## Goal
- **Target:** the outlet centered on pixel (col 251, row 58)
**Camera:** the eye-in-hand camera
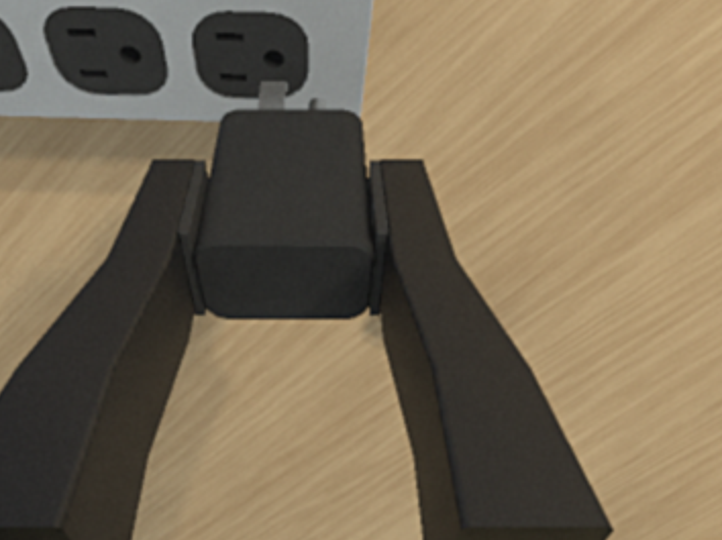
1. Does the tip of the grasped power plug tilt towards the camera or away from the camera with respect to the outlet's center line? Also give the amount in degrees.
away, 5 deg
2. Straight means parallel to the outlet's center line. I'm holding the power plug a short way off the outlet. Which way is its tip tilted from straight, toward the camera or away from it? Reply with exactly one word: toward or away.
away
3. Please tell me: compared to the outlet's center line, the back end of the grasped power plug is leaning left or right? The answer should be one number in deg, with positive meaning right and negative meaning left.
-1
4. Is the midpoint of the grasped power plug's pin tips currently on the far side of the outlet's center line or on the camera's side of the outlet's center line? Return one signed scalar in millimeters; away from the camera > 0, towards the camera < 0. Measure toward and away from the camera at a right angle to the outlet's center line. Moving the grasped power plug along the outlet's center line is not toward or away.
6
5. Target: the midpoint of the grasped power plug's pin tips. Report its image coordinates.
(294, 103)
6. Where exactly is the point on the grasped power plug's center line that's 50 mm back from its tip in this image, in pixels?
(287, 249)
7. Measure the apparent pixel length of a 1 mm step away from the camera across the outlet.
3.2
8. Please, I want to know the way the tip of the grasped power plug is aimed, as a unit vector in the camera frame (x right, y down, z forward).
[0.00, -0.69, 0.73]
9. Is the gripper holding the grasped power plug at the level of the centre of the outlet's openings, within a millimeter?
no
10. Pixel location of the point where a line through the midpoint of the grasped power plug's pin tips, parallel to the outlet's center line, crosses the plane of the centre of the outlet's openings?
(295, 80)
